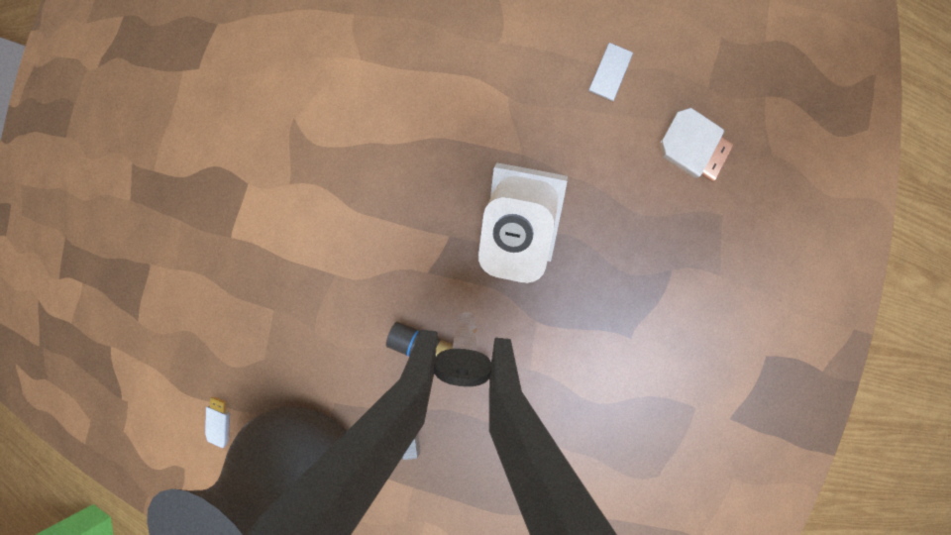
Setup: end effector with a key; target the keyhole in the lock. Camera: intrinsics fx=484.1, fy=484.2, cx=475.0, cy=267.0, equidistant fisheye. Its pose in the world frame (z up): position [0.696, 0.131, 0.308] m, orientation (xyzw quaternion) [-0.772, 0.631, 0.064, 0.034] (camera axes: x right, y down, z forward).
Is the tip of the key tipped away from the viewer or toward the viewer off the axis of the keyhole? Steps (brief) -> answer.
Tip at [468, 314]
30 mm back along its center line: [464, 353]
If it were straight, that would be at [447, 365]
The difference has a component of 14.7 px toward the viewer
At about 2.14 px/mm, that's 14.7 / 2.14 = 6.9 mm
Its tail end leans asin(6.9 / 30) = 13° that way, so its tip points away from the viewer
=> away
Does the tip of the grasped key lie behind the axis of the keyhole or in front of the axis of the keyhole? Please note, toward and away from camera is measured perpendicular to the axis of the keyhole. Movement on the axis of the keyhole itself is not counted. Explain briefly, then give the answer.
Tip at [468, 314], keyhole at [512, 234]
Gap along the axis ≈ 81.8 mm
Pushed straight in, it lands at [503, 226]
Its miss has a component of 5.1 px toward the viewer
Scale that way ≈ 1.67 px/mm
Offset = 5.1 / 1.67 = 3.1 mm
=> in front
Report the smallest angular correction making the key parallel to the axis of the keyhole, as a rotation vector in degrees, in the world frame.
[-8, -12, -5]
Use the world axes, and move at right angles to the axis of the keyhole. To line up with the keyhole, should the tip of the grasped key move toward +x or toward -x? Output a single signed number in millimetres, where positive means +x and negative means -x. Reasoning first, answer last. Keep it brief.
Move to the right ≈ 6.2 mm, along [-0.16, -0.98, -0.09]
Move away from the viewer ≈ 3.0 mm, along [-0.86, 0.18, -0.47]
x: 6.2 × -0.16 + 3.0 × -0.86 = -3.6 mm
=> -3.6
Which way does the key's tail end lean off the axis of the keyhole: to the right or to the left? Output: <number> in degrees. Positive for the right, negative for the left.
7
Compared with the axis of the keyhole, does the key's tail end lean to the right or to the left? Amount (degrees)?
right, 7°
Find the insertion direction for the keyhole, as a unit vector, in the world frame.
[0.48, 0.00, -0.88]
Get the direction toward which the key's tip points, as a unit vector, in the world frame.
[0.28, 0.16, -0.94]
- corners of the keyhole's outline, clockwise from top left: [505, 231], [520, 234], [519, 238], [504, 235]
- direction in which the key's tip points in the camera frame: [0.03, -0.34, 0.94]
